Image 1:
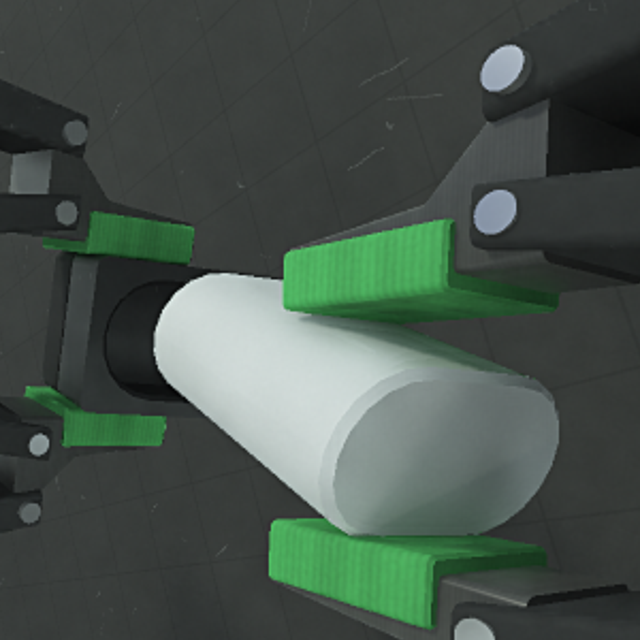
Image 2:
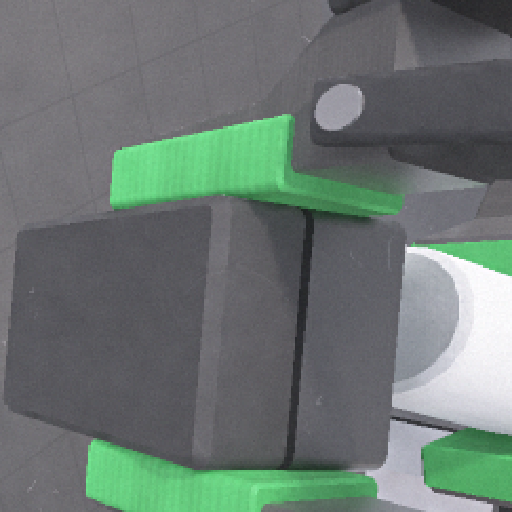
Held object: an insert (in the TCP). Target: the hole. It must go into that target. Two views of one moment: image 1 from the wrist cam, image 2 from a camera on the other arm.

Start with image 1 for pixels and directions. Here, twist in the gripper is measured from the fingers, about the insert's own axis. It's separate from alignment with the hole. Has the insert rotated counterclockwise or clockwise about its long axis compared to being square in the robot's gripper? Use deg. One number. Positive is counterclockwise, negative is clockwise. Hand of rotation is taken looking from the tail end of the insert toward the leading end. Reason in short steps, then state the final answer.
Across its leading end, its midline runs from (228, 389) to (256, 282)
Square in the fingers, that would run from (228, 389) to (255, 282)
So it's rolled about 0°
=> 0
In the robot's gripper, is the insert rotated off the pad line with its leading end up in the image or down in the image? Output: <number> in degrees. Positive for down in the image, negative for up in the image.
-21
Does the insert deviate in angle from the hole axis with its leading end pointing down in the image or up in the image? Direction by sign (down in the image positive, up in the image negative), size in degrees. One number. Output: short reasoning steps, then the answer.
Leading end at (241, 337)
50 mm back along its center line: (430, 450)
If it were straight, that would be at (450, 395)
The difference has a component of 58.4 px down in the image
At about 7.79 px/mm, that's 58.4 / 7.79 = 7.5 mm
Its tail end leans asin(7.5 / 50) = 9° that way, so its leading end points up in the image
=> -9
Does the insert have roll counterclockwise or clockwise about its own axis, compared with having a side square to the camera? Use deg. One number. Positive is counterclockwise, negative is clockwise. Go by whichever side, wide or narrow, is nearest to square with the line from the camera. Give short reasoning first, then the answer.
Across its leading end, its midline runs from (228, 389) to (256, 282)
Square to the camera, that would run from (211, 384) to (272, 288)
So it's rolled about 21° counterclockwise
=> 21
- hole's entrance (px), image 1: (188, 344)
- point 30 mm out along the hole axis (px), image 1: (266, 370)
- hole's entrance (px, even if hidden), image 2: (246, 335)
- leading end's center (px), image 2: (343, 316)
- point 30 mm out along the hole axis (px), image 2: (385, 346)
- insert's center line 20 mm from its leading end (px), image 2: (427, 341)
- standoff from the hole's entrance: 20.1 mm
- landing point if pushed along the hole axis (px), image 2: (248, 307)
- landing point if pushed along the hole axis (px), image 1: (192, 323)
